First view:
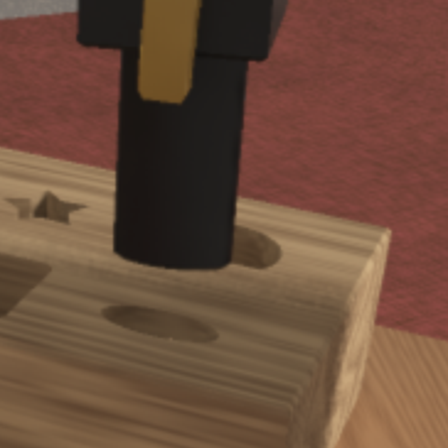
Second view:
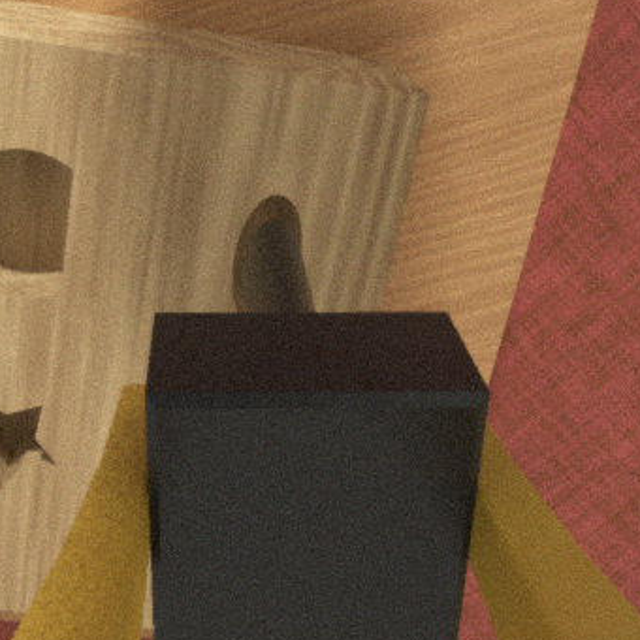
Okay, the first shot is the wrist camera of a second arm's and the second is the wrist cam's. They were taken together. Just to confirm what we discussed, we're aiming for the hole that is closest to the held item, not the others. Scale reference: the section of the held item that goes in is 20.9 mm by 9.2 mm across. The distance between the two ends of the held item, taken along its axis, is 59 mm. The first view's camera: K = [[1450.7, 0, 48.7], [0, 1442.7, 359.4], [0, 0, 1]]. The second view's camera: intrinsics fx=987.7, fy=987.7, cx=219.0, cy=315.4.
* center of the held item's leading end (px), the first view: (171, 260)
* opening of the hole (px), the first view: (159, 323)
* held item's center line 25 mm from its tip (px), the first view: (179, 124)
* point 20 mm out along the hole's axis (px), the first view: (171, 220)
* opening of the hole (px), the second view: (267, 262)
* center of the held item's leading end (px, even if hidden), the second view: (272, 285)
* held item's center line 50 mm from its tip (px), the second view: (302, 481)
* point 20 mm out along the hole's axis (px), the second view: (273, 309)
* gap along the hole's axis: 12.6 mm
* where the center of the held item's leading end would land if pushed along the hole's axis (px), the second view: (268, 257)
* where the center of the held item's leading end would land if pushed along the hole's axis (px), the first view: (164, 324)

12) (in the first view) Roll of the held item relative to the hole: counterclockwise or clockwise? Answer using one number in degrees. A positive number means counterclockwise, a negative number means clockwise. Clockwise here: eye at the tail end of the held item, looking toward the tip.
+9

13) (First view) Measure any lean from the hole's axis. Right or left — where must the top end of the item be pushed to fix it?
It must be pushed to the right.

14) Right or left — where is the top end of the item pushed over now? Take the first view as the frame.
It is pushed over to the left.

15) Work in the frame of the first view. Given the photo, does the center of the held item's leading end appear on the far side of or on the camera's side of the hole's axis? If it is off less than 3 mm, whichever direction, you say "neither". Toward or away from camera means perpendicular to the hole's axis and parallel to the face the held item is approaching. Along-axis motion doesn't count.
neither

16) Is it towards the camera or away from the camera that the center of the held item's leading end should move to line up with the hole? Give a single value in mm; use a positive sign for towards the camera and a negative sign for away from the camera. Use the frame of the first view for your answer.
-0.3

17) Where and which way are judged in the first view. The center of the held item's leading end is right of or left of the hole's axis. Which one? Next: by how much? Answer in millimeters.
right, 0.8 mm
